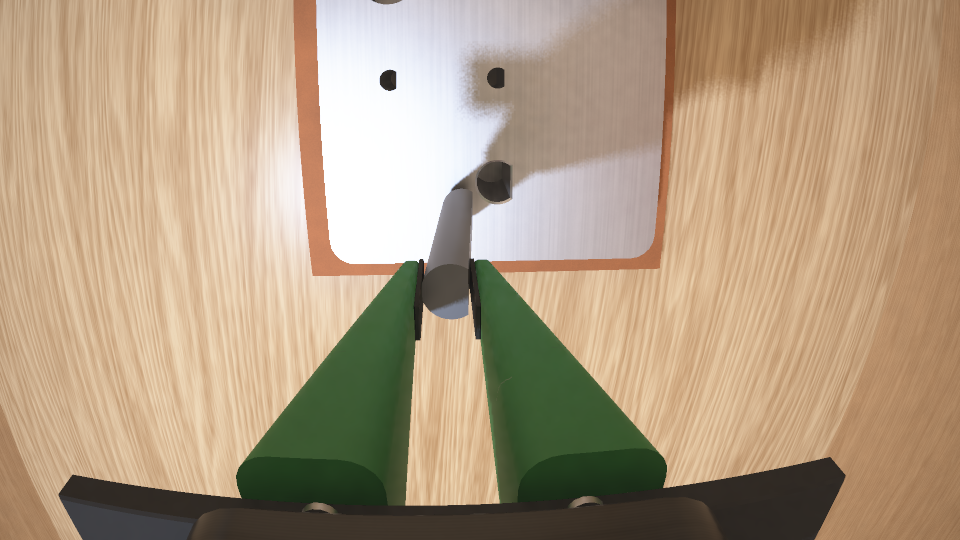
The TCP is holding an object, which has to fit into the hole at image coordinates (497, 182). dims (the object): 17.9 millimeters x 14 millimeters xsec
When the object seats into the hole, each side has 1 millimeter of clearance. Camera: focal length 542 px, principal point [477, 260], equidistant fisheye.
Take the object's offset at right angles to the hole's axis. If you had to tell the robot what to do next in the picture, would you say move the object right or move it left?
I'd say move it right.
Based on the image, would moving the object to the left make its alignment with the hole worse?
Yes
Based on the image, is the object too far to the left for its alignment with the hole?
Yes
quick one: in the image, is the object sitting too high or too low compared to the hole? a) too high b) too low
b
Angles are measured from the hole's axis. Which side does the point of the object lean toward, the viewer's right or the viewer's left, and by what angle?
The viewer's right, 3°
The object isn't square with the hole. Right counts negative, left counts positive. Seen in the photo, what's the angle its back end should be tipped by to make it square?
-3°
